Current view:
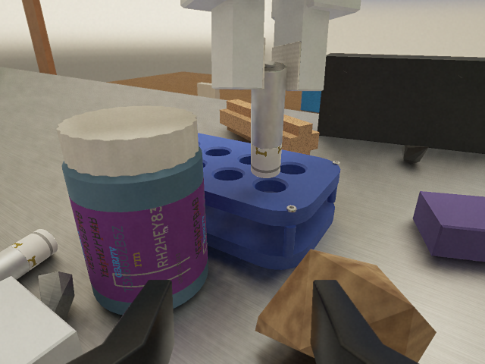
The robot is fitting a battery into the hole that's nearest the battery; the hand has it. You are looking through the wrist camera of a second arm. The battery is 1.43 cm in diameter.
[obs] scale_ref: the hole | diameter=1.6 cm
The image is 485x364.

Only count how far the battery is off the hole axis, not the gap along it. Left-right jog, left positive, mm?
-2.7 mm
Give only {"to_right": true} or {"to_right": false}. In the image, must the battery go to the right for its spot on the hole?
{"to_right": true}
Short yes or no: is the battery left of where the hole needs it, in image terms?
Yes
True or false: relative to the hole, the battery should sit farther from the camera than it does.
True
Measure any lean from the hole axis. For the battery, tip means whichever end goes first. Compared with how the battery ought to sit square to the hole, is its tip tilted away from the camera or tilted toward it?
Away from the camera
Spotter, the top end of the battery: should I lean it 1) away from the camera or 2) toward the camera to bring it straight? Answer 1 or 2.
1
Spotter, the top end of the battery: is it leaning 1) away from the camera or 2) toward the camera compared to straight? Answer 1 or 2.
2
